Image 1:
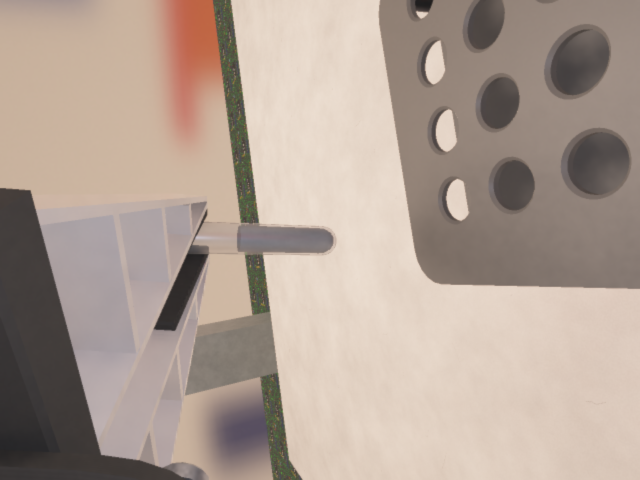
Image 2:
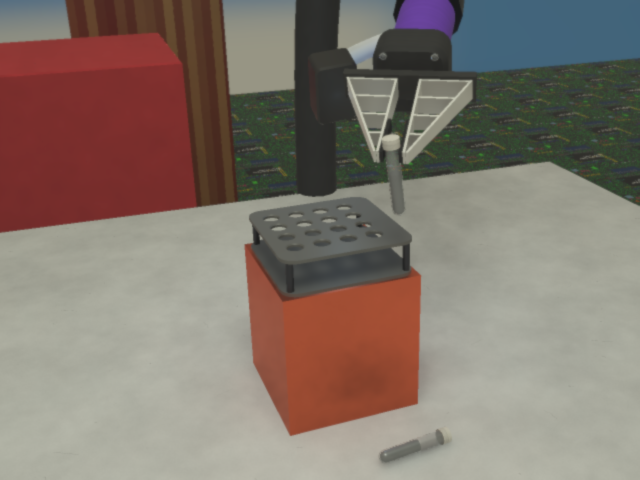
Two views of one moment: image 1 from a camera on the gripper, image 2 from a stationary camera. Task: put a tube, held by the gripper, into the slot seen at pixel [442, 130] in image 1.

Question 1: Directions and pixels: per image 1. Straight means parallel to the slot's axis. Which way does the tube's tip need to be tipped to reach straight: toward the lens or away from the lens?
Away from the lens, by 4°.
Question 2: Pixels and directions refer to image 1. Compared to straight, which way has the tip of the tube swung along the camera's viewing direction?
Toward the camera
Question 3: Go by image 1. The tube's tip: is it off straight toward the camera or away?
Toward, by 4°.
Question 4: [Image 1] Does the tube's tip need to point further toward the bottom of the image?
No
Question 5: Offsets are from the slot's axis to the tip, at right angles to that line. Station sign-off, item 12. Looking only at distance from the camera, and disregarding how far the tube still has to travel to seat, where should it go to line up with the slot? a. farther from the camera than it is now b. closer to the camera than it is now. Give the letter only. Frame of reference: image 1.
b
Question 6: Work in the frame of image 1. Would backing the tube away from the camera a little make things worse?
Yes
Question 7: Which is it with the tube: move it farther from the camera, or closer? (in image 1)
Move it closer to the camera, 23.7 mm.
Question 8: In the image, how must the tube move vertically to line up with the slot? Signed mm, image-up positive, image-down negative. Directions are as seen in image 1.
+28.2 mm
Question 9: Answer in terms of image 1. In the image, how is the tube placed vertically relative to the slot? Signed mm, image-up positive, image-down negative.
-28.2 mm
